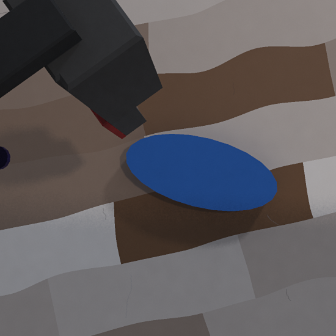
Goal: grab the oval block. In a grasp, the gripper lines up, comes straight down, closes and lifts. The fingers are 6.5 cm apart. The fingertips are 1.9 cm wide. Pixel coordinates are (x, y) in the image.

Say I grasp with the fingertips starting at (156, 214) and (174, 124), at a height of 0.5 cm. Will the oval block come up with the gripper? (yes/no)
yes
